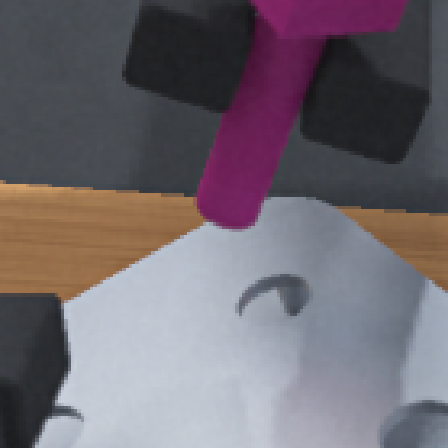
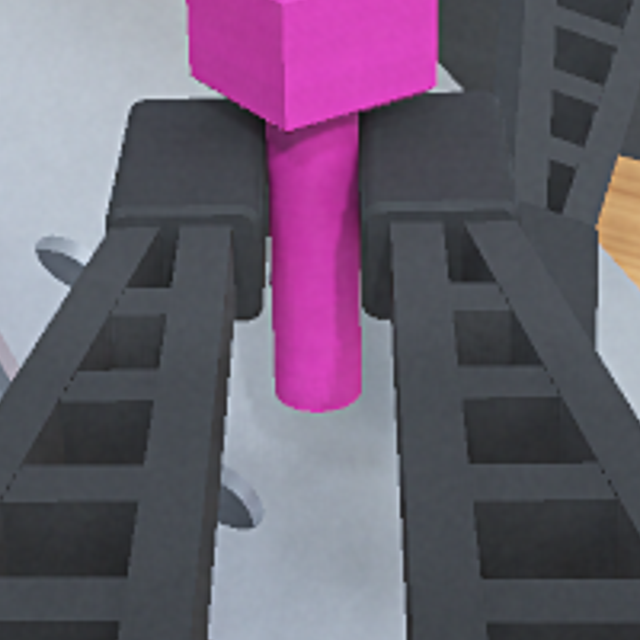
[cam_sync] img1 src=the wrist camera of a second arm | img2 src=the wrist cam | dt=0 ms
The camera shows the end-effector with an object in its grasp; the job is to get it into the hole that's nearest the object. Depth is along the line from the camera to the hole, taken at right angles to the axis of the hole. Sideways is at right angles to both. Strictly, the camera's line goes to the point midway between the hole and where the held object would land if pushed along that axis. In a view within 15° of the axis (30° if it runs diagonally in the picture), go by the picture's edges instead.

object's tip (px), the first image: (226,208)
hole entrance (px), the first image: (274,299)
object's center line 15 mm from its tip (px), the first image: (269,88)
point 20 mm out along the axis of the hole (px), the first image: (222,144)
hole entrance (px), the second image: (219,492)
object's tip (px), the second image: (318,389)
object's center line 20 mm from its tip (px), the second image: (312,154)
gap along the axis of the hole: 12.5 mm
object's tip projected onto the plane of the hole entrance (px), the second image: (238,502)
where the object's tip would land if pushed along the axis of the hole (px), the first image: (258,301)
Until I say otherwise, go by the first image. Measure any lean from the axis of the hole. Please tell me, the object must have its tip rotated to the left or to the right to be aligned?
To the right.
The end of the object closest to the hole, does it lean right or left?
It leans left.
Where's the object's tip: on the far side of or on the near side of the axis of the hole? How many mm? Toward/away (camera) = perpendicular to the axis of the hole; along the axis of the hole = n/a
far side, 0.6 mm
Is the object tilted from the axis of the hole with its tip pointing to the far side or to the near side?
far side
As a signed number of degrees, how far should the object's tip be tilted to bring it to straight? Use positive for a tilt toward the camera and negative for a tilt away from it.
+10.2°
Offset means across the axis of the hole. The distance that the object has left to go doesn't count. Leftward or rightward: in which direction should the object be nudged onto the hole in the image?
Rightward
